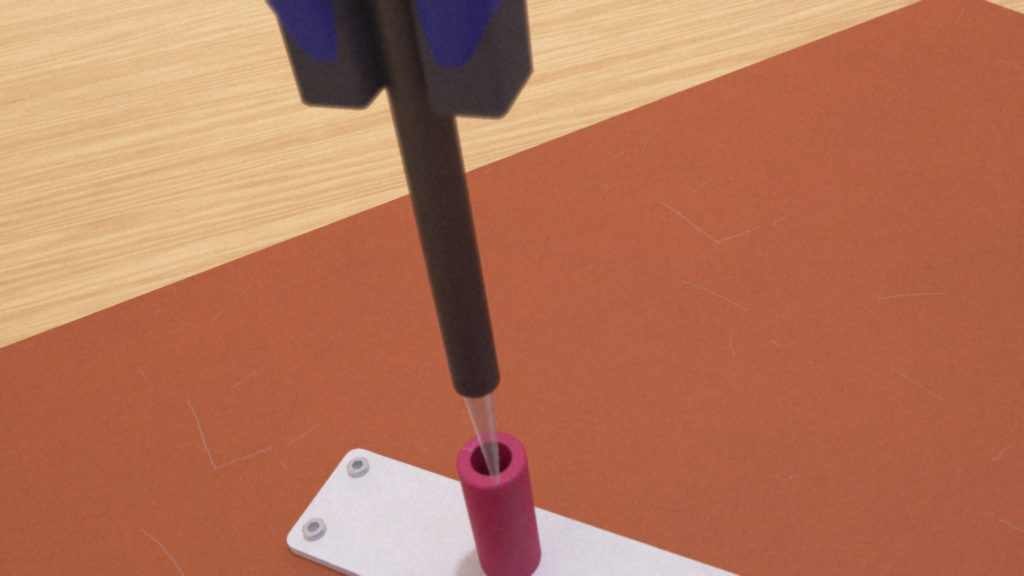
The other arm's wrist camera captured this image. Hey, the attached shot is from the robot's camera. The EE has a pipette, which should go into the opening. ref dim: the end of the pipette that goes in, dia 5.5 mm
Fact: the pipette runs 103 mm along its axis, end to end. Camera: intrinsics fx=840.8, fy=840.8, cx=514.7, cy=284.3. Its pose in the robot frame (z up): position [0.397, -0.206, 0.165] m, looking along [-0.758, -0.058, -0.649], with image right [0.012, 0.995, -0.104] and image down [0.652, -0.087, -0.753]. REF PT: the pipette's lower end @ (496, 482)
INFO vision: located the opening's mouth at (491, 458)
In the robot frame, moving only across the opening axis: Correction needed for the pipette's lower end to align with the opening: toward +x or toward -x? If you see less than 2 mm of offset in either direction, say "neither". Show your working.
Move to the right ≈ -0.2 mm, along [-0.16, 0.99, 0.00]
Move away from the viewer ≈ 7.0 mm, along [-0.99, -0.16, 0.00]
x: -0.2 × -0.16 + 7.0 × -0.99 = -6.9 mm
Answer: -x

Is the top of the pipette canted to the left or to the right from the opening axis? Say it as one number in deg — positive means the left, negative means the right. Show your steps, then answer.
Bottom at (496, 482)
50 mm back along its center line: (455, 274)
If it were straight, that would be at (455, 274)
The difference has a component of 0.4 px to the left
At about 6.96 px/mm, that's 0.4 / 6.96 = 0.1 mm
Its top leans asin(0.1 / 50) = 0° that way
Answer: 0

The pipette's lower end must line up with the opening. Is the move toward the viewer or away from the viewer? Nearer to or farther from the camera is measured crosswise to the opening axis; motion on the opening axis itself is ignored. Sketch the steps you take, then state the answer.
Bottom at (496, 482), opening at (491, 458)
Gap along the axis ≈ 1.7 mm
Pushed straight in, it lands at (497, 488)
Its miss has a component of 30.5 px toward the viewer
Scale that way ≈ 4.35 px/mm
Offset = 30.5 / 4.35 = 7.0 mm
Answer: away

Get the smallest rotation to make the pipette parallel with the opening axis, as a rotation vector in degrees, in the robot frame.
[0, 0, 0]

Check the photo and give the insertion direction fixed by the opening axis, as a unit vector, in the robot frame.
[0.00, 0.00, -1.00]

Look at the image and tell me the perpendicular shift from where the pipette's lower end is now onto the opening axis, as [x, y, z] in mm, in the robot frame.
[-6.9, -1.3, 0.0]

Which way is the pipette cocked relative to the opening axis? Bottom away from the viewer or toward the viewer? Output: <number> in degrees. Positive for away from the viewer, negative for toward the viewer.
0

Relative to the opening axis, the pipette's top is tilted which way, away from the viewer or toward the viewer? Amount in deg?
0 deg
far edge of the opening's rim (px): (487, 441)
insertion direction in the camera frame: [0.10, 0.75, 0.65]
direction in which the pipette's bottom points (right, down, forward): [0.10, 0.75, 0.65]
